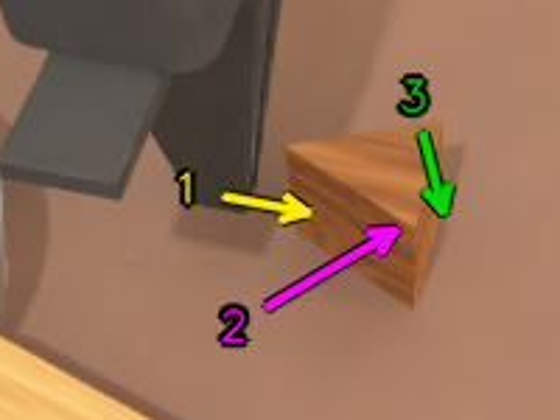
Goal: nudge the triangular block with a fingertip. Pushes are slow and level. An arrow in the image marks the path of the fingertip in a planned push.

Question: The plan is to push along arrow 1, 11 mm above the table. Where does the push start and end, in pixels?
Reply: From (225, 196) to (306, 212)

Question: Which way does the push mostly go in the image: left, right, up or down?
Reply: right

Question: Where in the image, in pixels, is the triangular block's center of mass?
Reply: (382, 208)

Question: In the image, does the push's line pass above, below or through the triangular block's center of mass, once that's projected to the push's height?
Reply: Through it

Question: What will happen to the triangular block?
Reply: It slides along with almost no turn.
